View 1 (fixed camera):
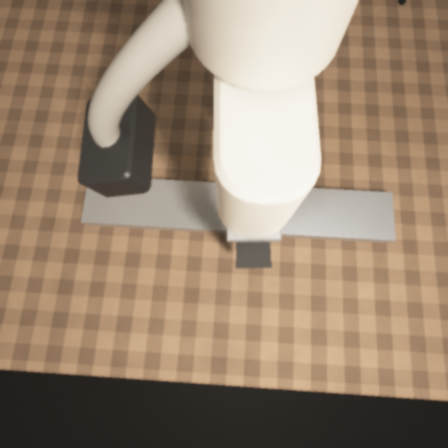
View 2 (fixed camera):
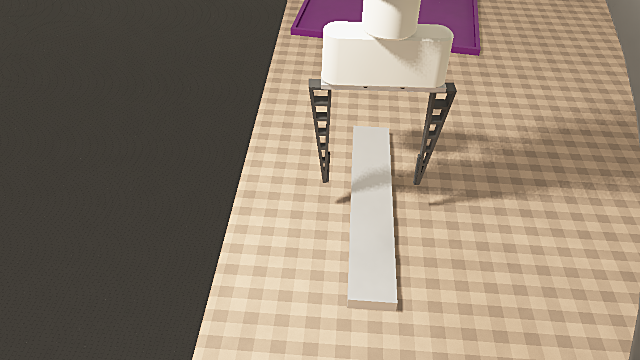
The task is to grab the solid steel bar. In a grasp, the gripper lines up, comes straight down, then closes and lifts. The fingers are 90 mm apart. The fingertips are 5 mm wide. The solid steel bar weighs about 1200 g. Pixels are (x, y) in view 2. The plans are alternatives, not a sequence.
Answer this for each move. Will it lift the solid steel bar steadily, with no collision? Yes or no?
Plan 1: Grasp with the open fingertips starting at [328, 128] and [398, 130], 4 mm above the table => No
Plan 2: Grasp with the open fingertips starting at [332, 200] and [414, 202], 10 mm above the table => Yes
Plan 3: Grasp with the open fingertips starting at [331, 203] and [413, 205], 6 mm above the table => Yes
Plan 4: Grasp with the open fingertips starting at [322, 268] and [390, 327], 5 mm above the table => No
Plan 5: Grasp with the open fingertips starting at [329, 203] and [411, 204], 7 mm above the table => Yes
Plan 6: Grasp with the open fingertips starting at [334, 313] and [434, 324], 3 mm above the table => No
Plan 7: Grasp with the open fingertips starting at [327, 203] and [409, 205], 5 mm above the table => Yes
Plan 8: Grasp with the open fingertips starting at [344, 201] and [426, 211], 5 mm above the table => Yes
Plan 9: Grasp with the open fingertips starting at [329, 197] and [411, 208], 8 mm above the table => Yes
